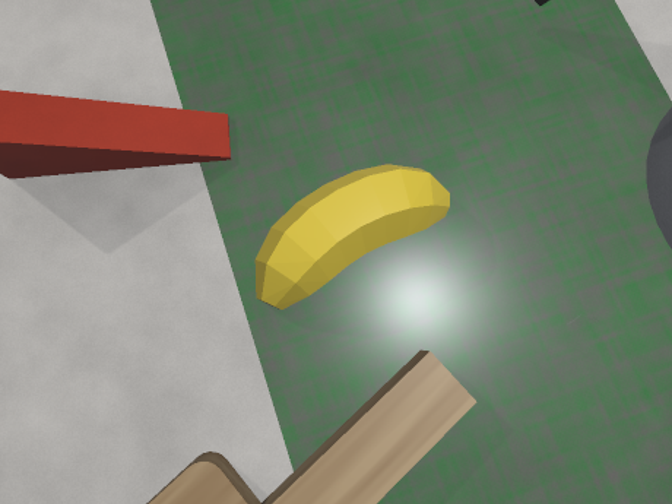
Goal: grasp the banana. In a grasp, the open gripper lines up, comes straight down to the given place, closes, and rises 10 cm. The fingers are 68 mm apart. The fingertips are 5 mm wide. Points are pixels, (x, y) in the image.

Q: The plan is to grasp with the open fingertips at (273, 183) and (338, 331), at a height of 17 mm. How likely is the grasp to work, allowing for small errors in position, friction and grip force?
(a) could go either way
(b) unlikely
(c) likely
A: a
